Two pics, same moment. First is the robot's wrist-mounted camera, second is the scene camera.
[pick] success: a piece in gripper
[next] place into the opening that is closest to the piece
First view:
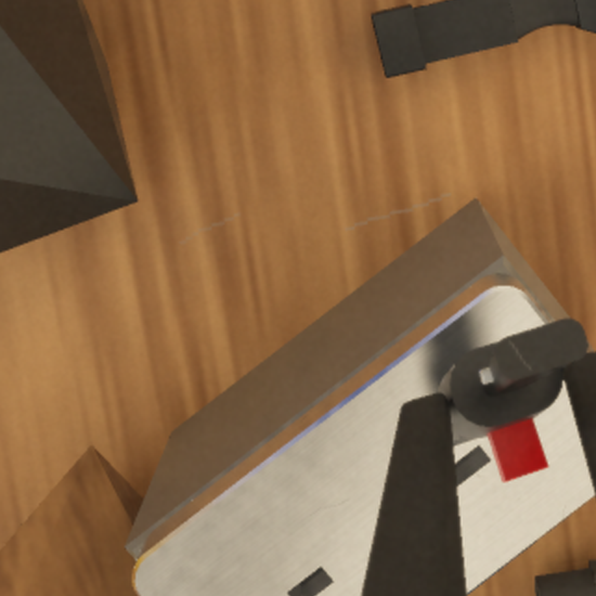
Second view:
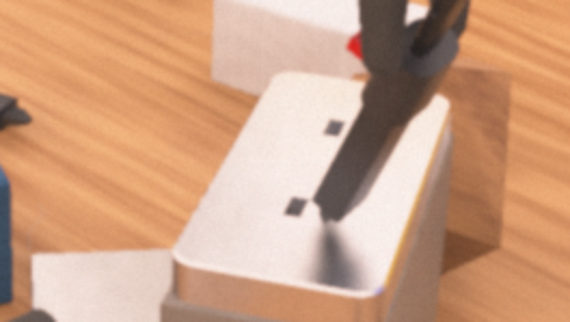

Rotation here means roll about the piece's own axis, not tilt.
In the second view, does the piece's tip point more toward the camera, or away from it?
Away
